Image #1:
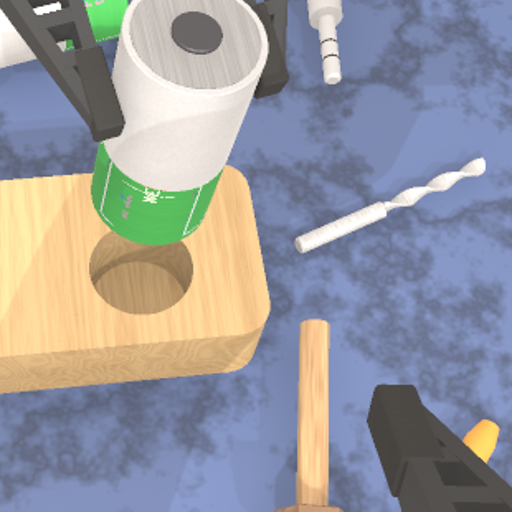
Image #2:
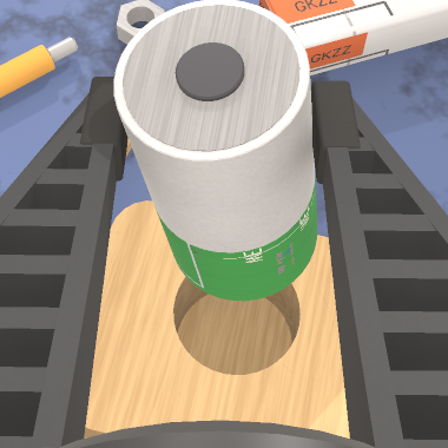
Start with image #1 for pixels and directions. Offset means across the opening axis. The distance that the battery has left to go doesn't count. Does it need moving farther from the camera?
Yes.
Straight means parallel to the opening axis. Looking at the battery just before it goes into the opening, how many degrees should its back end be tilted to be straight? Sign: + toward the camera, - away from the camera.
+3°
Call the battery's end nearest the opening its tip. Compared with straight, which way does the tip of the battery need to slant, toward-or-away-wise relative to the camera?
Away from the camera
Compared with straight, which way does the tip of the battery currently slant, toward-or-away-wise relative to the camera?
Toward the camera
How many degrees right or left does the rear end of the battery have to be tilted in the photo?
7° left.
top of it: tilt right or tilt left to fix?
left
